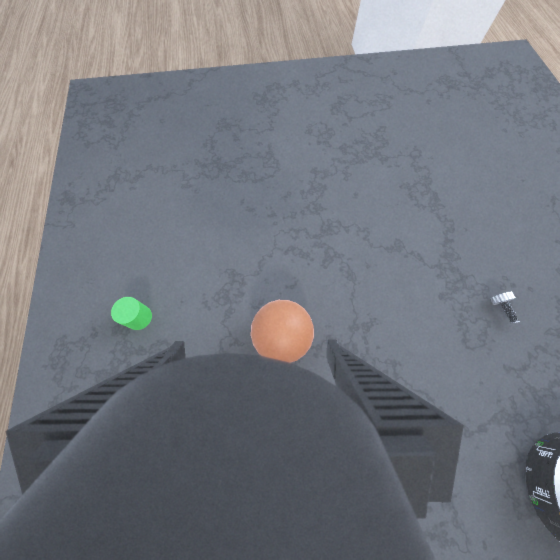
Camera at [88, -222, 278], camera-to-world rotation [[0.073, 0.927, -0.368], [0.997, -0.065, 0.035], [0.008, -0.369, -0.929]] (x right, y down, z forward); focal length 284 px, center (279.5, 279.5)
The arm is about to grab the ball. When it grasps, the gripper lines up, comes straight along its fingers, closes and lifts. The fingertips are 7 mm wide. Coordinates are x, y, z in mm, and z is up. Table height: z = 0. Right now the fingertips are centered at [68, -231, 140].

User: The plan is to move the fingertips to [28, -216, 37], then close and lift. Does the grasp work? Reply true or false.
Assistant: true

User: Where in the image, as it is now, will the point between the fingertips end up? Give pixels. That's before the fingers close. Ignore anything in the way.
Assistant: [280, 317]

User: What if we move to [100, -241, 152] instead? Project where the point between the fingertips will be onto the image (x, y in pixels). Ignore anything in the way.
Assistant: [232, 430]
